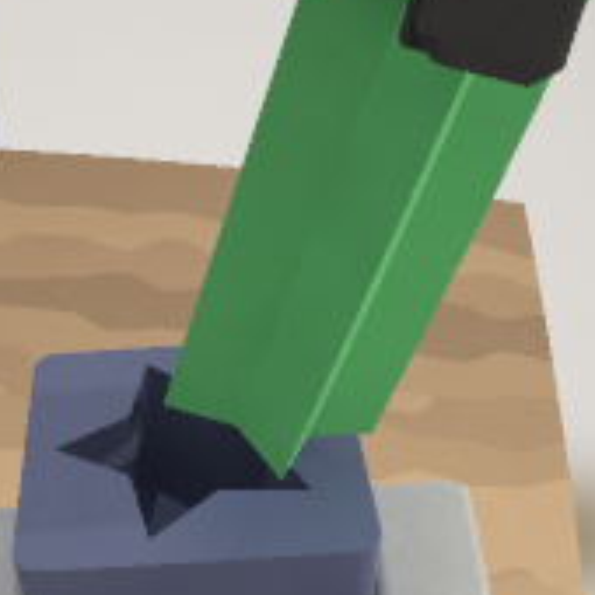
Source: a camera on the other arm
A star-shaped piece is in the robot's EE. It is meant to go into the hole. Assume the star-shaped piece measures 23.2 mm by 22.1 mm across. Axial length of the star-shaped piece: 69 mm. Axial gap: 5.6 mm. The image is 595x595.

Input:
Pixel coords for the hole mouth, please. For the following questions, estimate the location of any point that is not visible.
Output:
(190, 440)

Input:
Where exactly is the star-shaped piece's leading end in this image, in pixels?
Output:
(266, 394)

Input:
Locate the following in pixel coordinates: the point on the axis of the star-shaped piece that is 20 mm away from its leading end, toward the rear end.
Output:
(328, 246)

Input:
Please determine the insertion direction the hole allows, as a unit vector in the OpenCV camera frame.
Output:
[0.05, 0.74, 0.67]

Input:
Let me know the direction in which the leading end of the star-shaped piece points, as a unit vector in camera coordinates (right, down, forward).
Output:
[-0.25, 0.67, 0.70]

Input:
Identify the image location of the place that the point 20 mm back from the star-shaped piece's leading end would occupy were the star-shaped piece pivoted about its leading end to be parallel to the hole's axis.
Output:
(266, 233)

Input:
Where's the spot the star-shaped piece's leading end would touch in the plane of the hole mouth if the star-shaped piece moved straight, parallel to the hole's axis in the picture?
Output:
(266, 434)

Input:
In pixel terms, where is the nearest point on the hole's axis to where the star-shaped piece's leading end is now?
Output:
(188, 401)

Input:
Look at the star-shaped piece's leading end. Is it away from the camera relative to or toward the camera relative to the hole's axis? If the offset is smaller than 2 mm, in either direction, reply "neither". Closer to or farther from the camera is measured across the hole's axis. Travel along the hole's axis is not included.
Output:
neither

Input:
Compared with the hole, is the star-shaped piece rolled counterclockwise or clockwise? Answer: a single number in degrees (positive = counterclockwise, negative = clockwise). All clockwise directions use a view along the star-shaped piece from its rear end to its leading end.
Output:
20

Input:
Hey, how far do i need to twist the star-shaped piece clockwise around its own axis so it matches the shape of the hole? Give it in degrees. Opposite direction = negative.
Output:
20

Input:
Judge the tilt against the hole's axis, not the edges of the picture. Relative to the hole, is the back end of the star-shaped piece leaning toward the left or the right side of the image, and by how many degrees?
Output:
Toward the right side, 17 degrees

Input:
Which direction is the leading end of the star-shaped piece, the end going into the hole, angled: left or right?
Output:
left

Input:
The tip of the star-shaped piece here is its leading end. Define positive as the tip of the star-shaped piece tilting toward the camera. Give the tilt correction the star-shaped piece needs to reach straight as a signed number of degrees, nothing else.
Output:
4
